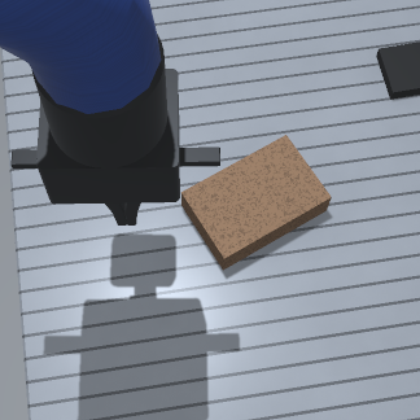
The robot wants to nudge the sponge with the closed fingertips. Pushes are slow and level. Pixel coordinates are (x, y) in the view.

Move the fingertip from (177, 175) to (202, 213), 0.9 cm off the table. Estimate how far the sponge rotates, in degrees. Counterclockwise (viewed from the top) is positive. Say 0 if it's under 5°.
19

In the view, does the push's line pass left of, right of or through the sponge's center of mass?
Left of it

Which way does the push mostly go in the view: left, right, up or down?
down
